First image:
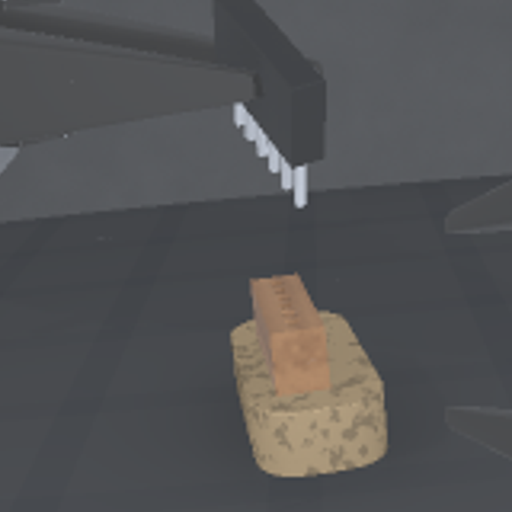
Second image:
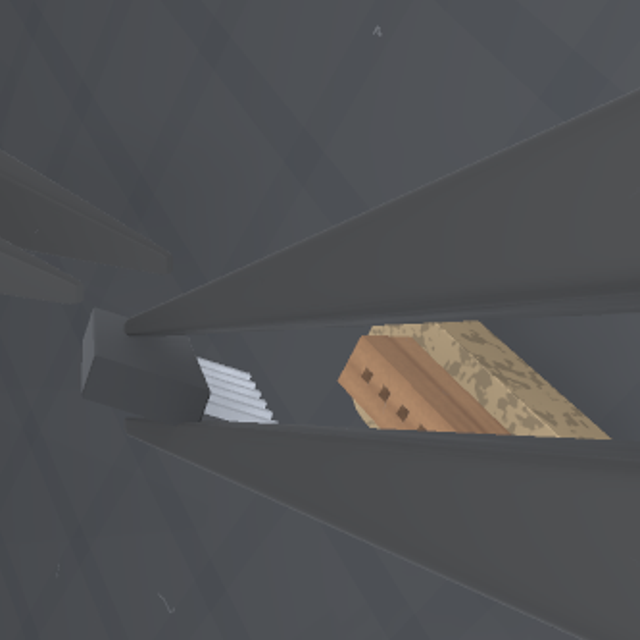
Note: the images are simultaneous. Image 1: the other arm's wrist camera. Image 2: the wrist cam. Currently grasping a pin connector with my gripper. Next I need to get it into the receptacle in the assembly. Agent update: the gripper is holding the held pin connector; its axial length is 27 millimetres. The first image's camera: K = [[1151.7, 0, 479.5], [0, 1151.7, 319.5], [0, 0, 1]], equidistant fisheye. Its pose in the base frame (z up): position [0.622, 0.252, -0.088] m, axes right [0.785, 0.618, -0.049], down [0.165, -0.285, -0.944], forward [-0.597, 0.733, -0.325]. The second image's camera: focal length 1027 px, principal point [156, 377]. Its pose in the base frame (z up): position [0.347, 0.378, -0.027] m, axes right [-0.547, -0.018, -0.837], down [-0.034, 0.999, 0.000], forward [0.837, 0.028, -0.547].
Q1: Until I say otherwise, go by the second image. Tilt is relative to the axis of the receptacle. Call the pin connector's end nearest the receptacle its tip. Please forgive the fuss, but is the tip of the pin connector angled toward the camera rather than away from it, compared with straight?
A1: Yes

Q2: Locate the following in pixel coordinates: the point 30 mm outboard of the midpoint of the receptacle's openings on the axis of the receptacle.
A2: [266, 428]

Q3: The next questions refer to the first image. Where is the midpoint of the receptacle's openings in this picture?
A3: [284, 301]

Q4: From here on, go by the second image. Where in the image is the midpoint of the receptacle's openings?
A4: [410, 423]

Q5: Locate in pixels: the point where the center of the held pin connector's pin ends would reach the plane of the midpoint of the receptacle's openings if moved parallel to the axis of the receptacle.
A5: [394, 399]

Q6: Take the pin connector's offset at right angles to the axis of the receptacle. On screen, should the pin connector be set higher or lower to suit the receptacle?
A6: lower

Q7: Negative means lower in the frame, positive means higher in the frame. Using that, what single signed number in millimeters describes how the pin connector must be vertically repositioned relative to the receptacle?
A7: -3.9 mm

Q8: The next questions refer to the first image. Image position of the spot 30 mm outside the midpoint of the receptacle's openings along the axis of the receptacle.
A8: [269, 146]

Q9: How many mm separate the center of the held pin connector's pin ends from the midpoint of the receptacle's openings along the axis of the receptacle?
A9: 28.1 mm

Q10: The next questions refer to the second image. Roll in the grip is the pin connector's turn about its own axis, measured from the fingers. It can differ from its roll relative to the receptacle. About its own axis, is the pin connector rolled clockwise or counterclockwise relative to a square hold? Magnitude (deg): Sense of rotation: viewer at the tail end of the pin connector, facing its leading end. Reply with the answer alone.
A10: Clockwise, 16°

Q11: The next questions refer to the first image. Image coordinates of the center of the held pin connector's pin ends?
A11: [268, 161]

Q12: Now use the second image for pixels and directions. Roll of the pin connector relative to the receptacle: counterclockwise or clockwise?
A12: Counterclockwise

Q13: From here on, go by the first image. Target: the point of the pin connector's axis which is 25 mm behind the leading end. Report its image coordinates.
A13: [266, 45]

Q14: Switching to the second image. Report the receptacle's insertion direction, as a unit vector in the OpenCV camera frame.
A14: [0.84, 0.00, 0.55]

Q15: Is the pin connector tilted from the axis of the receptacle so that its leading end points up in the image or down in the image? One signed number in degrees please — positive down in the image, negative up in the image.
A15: 18

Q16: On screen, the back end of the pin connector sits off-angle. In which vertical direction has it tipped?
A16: Up

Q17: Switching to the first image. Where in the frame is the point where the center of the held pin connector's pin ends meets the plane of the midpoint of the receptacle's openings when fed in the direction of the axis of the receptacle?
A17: [283, 310]

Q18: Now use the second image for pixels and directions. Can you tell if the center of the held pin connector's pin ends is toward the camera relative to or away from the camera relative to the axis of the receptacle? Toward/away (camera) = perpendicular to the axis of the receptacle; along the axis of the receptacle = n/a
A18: Away

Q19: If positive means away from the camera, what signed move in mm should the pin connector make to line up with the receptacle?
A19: -3.4 mm

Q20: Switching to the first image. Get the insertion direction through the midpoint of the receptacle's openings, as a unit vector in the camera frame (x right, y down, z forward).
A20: [0.05, 0.94, 0.33]

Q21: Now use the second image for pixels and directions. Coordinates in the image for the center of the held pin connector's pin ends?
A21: [261, 401]

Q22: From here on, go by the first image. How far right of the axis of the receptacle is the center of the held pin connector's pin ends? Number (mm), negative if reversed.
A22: -0.4
